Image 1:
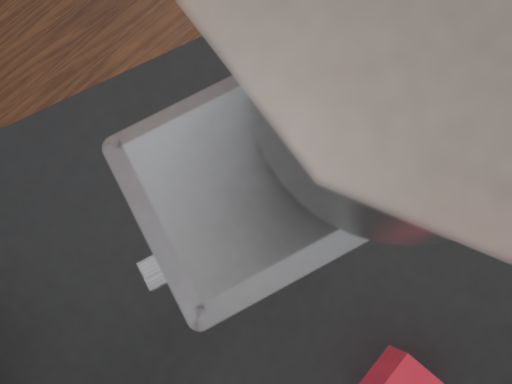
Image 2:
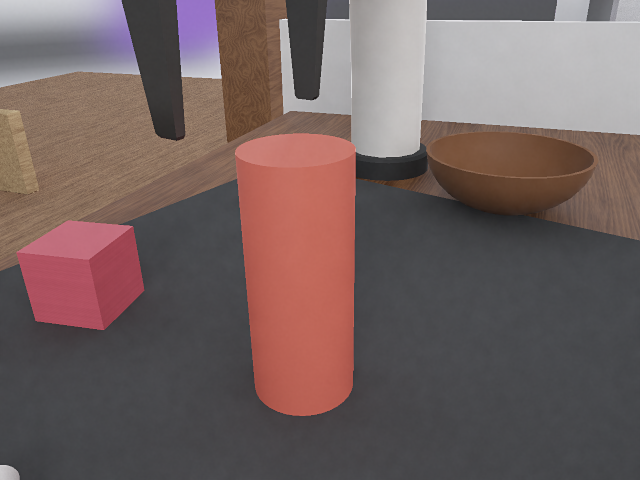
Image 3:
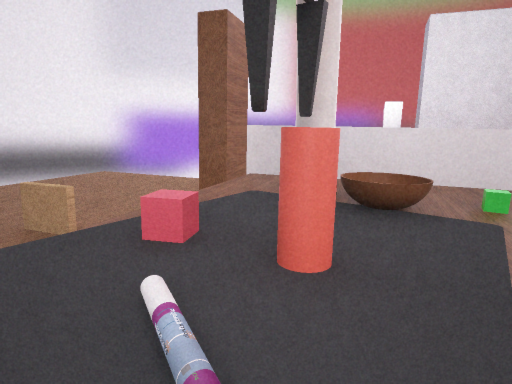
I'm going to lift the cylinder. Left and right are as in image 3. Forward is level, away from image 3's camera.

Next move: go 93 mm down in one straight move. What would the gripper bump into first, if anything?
Nothing
